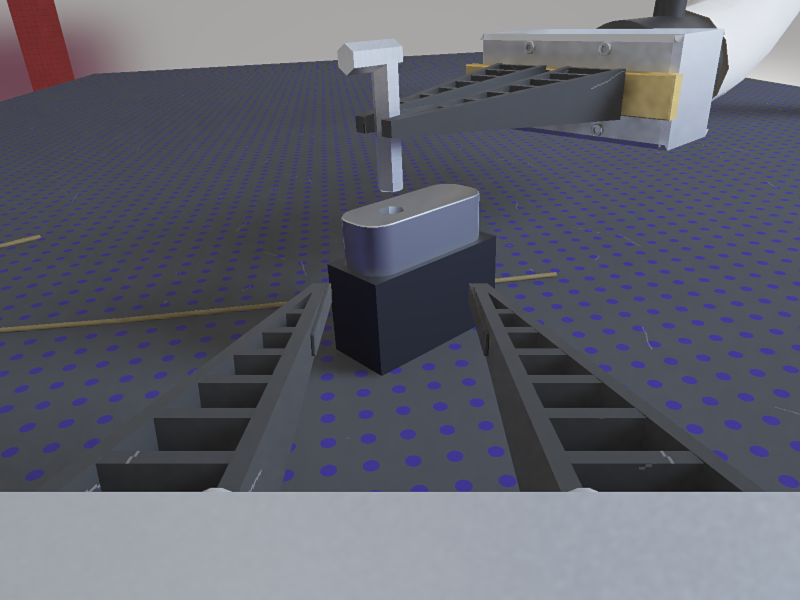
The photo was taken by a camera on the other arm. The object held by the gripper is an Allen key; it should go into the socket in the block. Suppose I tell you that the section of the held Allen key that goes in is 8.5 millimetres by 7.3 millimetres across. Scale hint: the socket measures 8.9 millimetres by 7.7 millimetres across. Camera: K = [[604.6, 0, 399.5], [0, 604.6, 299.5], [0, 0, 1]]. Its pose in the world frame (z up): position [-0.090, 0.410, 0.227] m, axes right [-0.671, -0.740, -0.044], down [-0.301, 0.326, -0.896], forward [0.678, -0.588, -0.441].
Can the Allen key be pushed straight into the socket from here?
Yes. It's lined up and straight, so slide it straight in.
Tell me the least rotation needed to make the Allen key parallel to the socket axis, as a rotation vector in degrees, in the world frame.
[0, 0, 0]
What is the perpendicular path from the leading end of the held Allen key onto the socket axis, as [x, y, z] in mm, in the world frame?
[0.0, 0.1, 0.0]
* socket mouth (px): (391, 210)
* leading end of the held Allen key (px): (390, 189)
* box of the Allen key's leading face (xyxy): [380, 186, 401, 192]
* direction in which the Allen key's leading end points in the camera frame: [0.04, 0.90, 0.44]
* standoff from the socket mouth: 7.0 mm
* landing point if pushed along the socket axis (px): (391, 210)
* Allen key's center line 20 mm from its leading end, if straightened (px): (387, 125)
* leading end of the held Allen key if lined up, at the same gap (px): (390, 189)
